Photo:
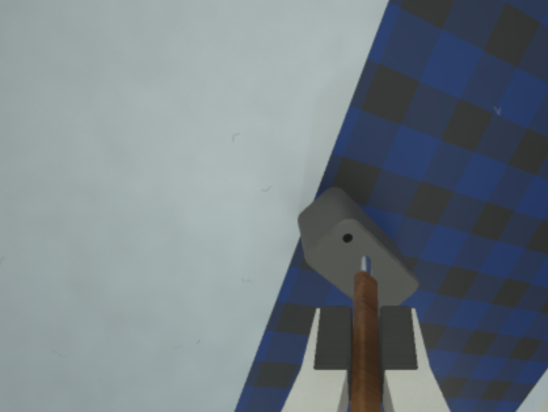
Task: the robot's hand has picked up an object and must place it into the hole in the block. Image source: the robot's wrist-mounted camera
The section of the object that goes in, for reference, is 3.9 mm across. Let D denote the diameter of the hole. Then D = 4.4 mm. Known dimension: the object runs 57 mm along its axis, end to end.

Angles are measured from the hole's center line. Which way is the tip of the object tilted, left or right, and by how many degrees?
Right, 17 degrees

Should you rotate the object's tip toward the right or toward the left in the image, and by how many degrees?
Toward the left, 17°

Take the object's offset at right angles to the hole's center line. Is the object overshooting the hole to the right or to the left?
right

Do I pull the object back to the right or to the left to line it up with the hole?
left

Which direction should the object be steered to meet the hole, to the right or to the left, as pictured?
It should be steered to the left.

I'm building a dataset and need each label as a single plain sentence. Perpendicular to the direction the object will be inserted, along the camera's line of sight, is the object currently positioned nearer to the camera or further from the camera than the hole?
It is positioned nearer to the camera.

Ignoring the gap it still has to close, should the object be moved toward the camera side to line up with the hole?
No

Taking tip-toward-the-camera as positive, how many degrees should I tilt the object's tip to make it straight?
-6 degrees

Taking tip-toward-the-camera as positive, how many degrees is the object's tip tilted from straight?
6 degrees
